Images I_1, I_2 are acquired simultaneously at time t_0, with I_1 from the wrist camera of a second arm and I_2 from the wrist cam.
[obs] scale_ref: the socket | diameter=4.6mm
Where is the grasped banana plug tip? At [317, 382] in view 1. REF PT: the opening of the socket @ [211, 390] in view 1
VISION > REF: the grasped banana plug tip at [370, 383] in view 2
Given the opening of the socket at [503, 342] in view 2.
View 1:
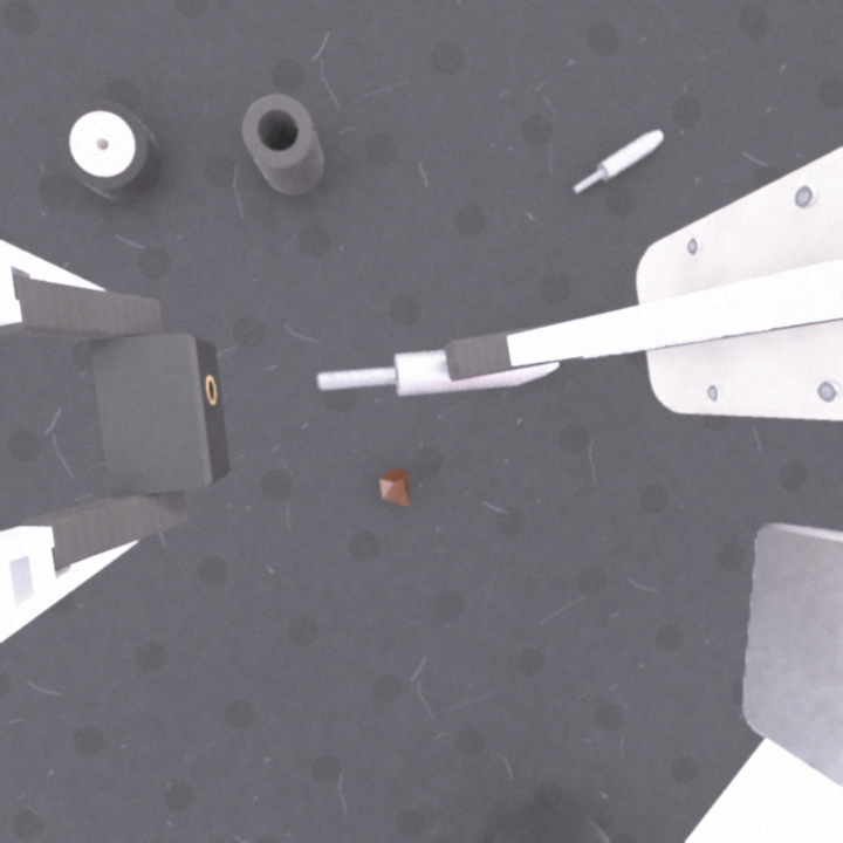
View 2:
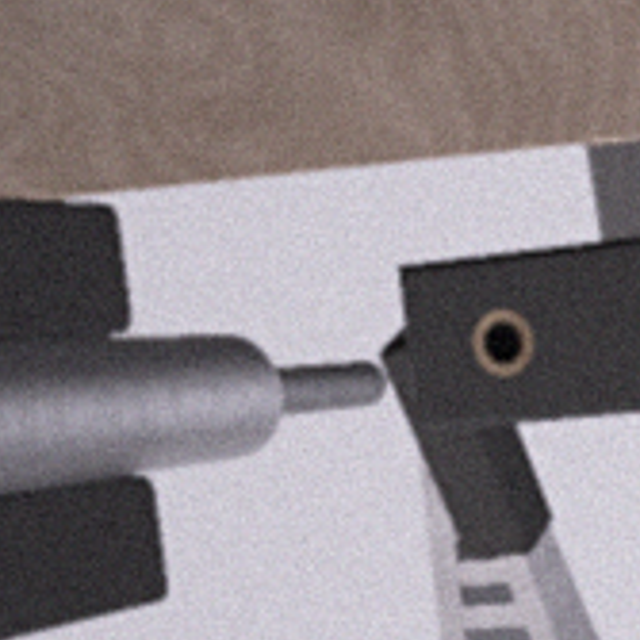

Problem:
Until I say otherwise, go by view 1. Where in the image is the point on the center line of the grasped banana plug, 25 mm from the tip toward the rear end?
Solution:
[427, 372]

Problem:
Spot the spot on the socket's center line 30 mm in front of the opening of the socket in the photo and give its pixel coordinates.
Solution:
[346, 378]

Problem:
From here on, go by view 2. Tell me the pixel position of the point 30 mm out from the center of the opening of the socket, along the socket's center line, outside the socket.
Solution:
[315, 353]

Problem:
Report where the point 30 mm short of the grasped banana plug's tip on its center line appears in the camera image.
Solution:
[106, 407]

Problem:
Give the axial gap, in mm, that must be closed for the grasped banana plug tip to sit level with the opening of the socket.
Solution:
23.5 mm

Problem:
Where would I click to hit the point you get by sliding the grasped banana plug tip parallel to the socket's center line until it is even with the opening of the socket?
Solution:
[509, 370]

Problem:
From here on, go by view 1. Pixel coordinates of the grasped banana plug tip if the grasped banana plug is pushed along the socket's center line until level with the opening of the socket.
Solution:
[207, 391]

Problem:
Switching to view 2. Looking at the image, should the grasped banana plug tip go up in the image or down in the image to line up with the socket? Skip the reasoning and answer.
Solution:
Up

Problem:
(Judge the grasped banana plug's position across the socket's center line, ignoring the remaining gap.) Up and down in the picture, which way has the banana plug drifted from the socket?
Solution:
Down

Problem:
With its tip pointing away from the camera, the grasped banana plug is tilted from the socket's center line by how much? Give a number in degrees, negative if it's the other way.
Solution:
0
